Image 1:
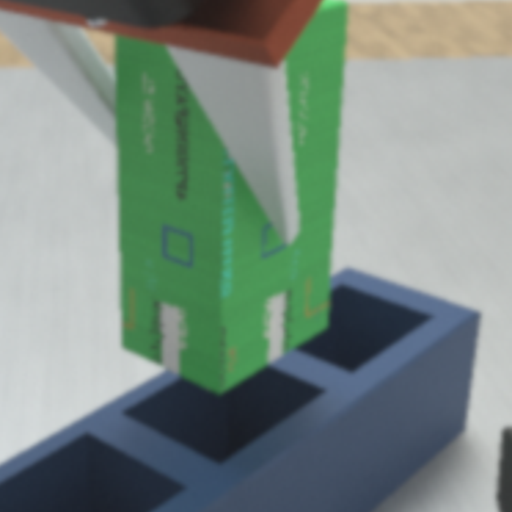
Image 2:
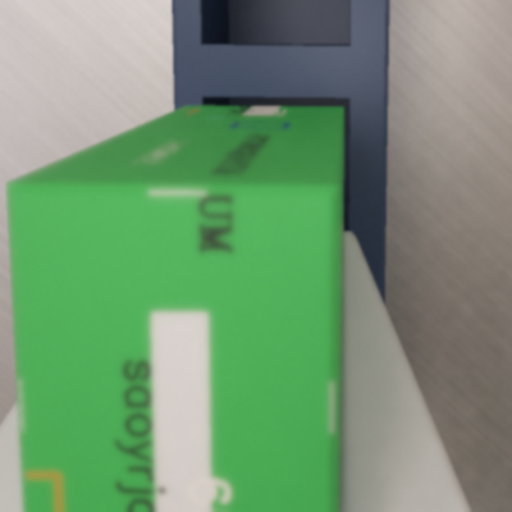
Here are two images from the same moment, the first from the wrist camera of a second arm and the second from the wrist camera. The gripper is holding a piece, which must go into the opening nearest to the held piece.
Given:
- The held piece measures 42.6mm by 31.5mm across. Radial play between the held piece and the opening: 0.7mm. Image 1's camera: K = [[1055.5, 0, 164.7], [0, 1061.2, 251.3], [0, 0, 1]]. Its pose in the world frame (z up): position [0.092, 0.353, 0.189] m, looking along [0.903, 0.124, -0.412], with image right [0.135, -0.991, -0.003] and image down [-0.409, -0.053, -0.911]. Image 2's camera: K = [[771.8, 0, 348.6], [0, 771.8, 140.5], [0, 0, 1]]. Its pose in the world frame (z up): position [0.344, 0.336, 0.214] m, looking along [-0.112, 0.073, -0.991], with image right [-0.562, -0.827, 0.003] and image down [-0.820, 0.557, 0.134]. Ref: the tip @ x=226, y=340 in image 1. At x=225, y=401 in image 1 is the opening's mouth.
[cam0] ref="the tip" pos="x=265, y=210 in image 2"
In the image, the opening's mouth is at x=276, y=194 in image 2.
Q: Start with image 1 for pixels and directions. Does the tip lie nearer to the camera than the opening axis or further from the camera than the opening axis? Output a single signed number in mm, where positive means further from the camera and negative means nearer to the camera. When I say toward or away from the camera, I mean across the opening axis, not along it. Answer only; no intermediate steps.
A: 0.6
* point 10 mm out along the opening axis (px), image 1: x=226, y=367
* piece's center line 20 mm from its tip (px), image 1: x=227, y=267
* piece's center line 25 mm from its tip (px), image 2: x=250, y=243
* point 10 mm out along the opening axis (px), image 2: x=272, y=203
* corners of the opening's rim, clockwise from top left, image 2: x=201, y=96, x=350, y=97, x=348, y=288, x=205, y=287
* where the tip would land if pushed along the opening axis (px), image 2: x=273, y=193
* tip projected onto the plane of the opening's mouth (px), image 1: x=224, y=400
